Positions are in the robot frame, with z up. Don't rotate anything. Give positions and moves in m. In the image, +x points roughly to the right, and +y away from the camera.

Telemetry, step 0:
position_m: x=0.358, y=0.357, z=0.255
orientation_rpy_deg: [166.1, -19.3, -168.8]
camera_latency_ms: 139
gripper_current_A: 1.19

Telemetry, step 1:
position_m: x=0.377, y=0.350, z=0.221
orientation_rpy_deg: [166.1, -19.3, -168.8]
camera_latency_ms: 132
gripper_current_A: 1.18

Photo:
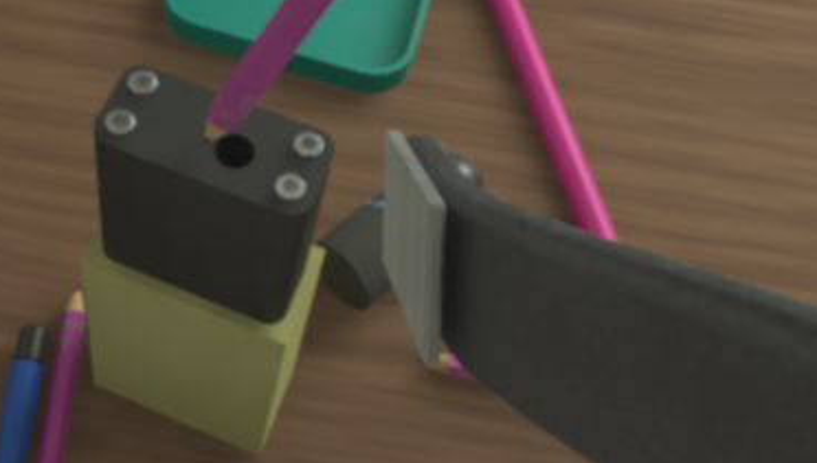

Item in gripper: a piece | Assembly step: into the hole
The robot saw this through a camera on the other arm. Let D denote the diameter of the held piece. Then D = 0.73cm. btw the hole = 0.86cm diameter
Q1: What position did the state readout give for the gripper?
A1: x=0.377, y=0.350, z=0.221
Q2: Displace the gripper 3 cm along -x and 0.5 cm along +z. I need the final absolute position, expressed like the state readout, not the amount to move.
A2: x=0.347, y=0.350, z=0.226
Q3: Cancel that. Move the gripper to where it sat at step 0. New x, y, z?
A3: x=0.358, y=0.357, z=0.255
